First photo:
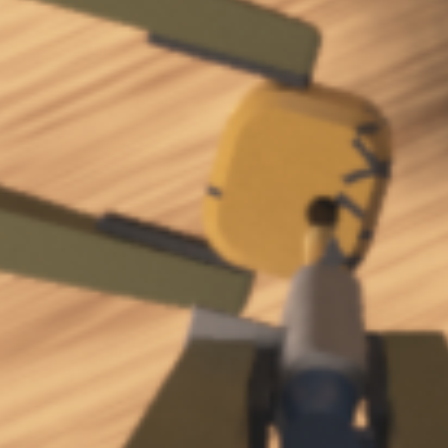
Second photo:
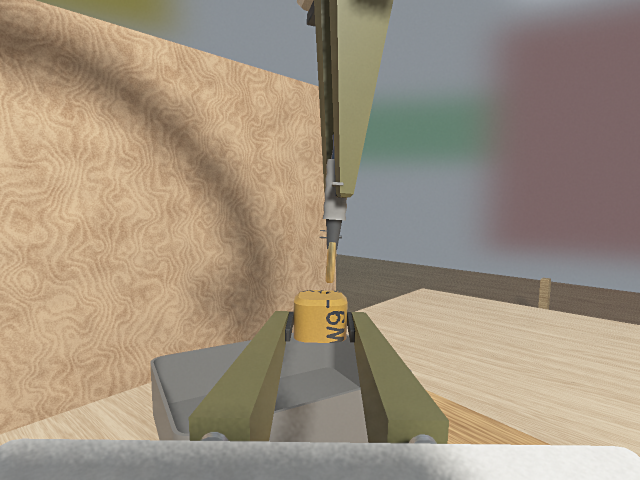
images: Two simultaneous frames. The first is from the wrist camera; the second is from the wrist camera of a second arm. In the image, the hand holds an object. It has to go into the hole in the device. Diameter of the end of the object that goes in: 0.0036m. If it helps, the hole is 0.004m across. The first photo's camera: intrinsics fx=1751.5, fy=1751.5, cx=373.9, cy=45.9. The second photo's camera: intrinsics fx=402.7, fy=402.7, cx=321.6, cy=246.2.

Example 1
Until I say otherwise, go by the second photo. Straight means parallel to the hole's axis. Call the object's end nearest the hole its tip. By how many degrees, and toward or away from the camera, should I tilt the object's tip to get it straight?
3.3 degrees, away from the camera.
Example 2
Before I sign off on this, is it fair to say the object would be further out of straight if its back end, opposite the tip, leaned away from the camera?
Yes
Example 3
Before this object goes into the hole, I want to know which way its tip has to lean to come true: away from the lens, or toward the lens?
Away from the lens
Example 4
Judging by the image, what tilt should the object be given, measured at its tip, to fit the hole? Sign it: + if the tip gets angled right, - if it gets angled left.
3.3°
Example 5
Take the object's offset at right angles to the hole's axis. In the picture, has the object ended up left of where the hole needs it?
No
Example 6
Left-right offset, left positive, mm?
-2.0 mm
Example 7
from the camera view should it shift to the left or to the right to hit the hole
to the left
